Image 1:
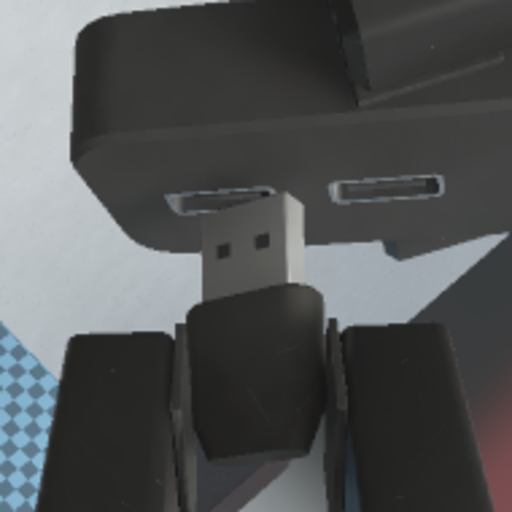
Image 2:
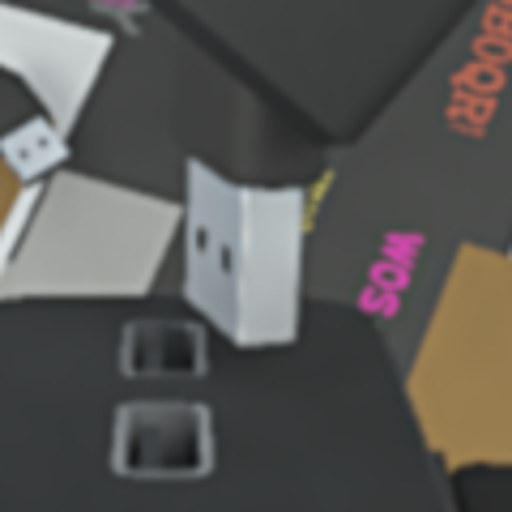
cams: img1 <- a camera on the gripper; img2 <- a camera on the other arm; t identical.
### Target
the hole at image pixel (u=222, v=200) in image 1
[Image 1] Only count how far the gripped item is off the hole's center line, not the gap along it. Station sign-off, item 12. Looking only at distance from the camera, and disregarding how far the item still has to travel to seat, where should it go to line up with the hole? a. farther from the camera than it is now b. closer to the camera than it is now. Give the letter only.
a

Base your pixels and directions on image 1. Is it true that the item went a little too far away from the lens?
No

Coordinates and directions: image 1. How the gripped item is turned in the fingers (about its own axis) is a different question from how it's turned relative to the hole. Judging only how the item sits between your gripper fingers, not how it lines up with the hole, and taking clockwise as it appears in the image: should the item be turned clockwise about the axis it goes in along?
Yes

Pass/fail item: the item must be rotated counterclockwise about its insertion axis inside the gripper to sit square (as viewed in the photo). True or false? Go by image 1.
False

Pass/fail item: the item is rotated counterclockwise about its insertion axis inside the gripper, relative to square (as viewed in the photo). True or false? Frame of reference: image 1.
True

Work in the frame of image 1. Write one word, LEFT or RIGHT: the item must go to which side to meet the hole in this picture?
LEFT

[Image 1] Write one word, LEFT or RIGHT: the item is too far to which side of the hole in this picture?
RIGHT

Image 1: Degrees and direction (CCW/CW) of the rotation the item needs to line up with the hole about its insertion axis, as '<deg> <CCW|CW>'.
19.0 CW

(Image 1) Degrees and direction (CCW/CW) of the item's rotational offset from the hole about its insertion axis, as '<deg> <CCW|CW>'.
19.0 CCW

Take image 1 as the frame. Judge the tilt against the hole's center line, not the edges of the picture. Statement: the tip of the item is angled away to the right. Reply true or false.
false
